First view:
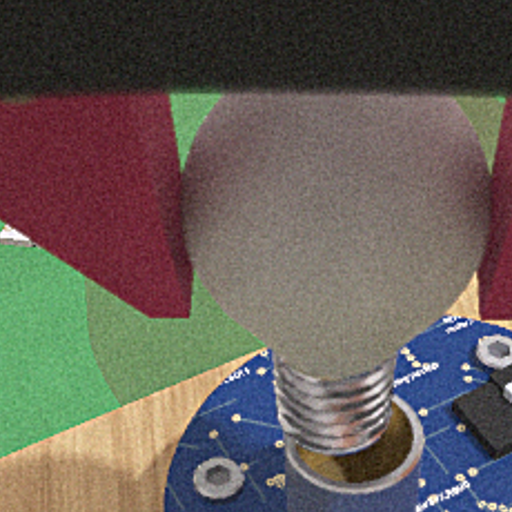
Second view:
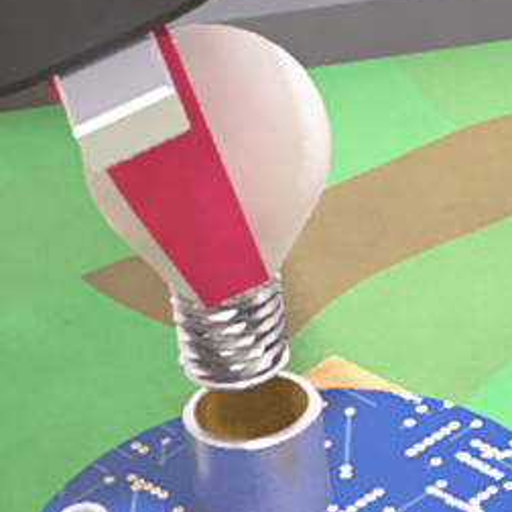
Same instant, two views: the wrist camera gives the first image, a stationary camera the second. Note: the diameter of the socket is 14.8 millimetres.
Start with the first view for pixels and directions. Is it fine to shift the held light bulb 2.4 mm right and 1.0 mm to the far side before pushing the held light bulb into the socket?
Yes. It's already straight, so go ahead.
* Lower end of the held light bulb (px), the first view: (334, 412)
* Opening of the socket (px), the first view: (353, 434)
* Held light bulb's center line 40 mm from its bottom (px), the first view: (337, 132)
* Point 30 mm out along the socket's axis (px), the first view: (359, 250)
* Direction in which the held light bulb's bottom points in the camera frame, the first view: [-0.04, 0.66, 0.75]
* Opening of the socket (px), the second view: (251, 406)
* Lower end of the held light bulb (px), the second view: (235, 362)
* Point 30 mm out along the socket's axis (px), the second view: (224, 204)
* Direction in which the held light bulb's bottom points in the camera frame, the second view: [0.03, 0.87, 0.50]
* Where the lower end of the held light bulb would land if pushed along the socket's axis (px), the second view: (240, 397)
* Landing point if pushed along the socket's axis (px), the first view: (334, 440)
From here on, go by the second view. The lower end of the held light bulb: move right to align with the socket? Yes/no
Yes
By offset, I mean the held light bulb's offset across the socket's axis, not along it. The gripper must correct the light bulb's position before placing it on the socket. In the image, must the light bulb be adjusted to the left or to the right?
To the right
